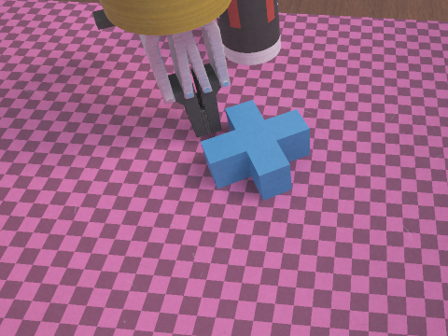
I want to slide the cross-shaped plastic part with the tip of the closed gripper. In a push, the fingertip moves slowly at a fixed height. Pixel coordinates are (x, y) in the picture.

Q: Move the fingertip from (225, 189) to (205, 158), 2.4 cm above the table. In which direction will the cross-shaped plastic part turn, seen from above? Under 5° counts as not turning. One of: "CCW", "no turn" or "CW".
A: CW

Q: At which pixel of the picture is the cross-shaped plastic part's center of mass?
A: (257, 148)

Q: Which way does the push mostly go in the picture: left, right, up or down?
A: up
